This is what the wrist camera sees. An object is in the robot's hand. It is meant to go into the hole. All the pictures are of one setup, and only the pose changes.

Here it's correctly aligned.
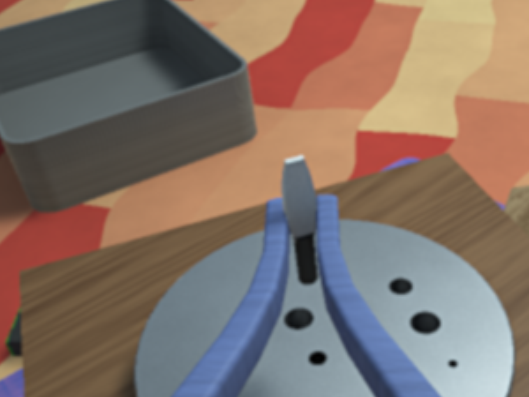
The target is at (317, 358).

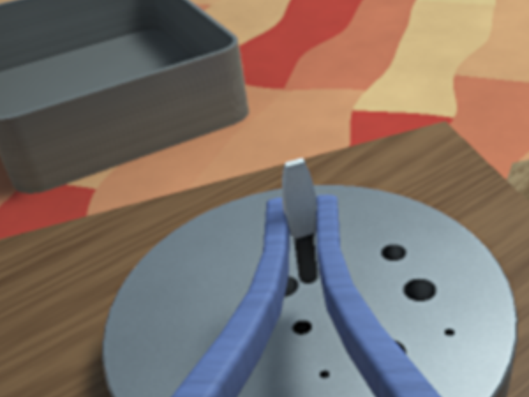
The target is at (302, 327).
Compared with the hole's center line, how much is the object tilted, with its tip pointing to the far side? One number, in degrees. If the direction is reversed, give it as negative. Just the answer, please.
+2.3
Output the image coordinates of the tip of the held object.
(308, 277)

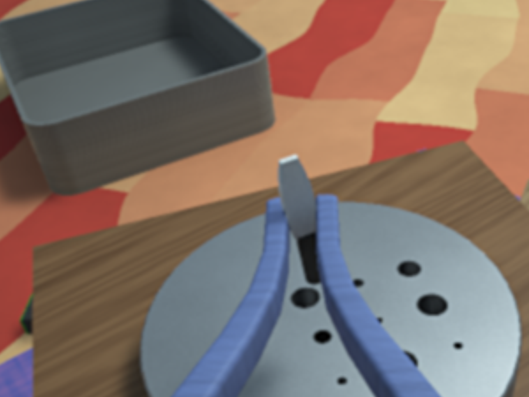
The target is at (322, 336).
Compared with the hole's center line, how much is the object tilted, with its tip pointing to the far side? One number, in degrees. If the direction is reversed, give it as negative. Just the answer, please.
-1.1
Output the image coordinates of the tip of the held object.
(315, 278)

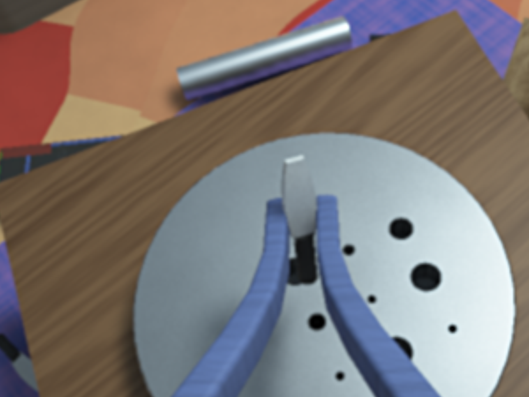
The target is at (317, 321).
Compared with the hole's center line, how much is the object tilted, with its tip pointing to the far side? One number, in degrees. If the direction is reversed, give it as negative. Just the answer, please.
-24.0
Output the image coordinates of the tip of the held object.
(308, 278)

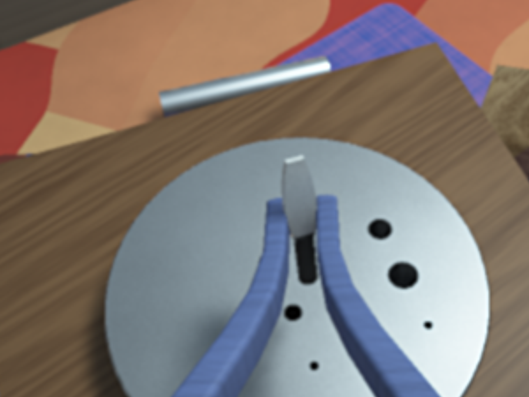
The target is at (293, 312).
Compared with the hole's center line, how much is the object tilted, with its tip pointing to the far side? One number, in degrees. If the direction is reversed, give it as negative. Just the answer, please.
-18.5
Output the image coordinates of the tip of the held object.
(308, 278)

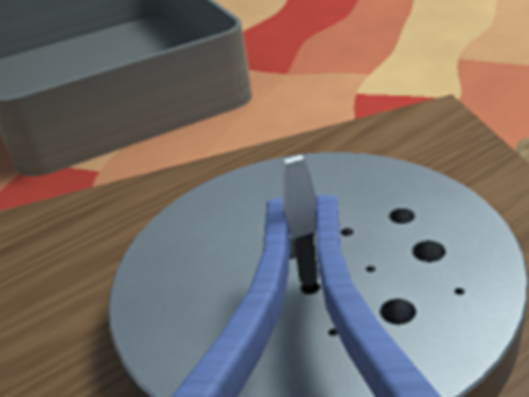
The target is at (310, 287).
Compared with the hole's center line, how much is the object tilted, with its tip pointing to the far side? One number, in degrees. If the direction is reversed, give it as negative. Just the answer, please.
0.0
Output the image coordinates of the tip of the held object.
(308, 278)

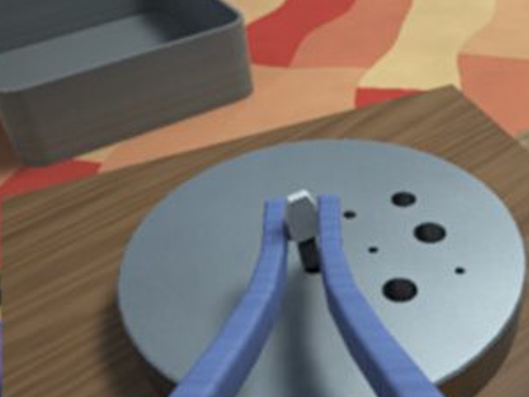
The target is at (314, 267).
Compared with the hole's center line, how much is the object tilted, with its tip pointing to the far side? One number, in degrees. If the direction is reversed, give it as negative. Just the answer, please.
+25.7
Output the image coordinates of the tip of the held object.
(310, 259)

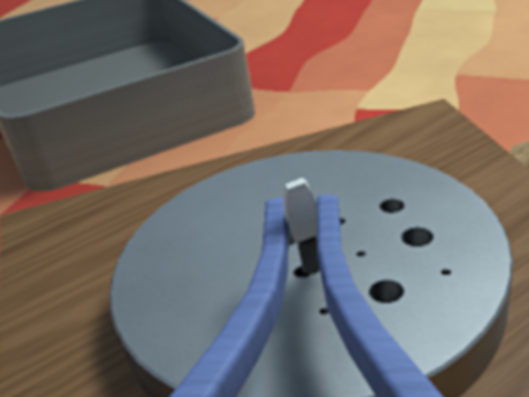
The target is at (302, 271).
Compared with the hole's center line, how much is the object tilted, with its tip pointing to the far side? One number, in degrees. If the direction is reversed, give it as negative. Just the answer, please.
+19.8
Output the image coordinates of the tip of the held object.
(312, 266)
